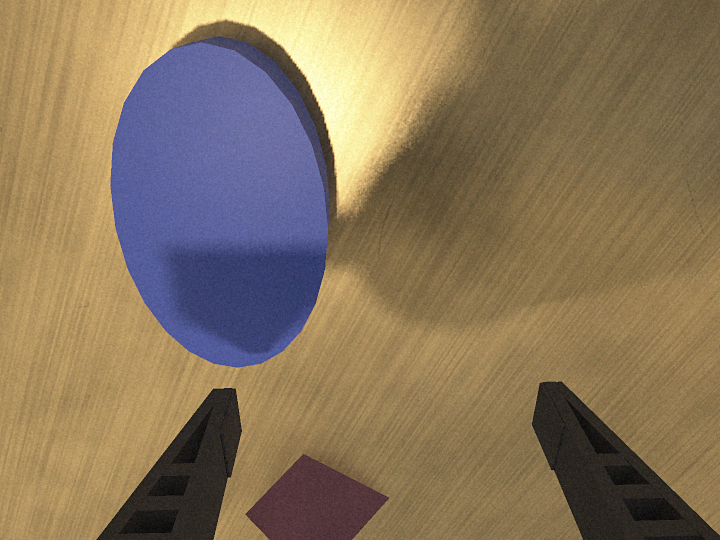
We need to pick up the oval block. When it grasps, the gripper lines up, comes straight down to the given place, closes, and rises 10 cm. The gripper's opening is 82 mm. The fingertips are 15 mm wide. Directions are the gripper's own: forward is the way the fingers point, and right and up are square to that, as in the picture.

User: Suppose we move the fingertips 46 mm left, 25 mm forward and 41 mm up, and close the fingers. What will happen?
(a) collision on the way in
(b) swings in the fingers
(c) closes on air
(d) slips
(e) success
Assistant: c
